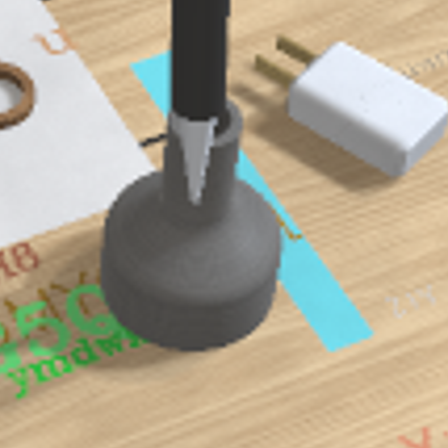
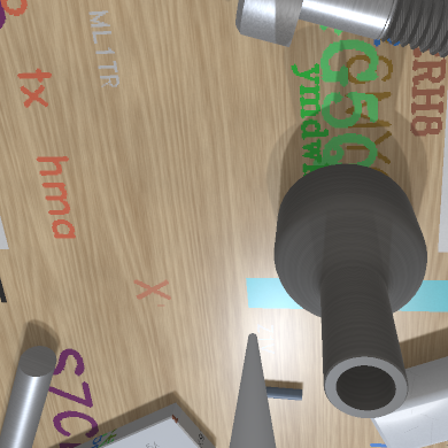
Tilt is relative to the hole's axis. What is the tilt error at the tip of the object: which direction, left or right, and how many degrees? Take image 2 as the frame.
Left, 6.1°
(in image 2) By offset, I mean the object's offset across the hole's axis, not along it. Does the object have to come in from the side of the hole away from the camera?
No
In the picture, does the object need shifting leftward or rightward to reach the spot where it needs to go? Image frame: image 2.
It needs shifting rightward.
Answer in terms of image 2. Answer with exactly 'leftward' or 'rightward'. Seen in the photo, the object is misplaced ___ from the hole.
leftward
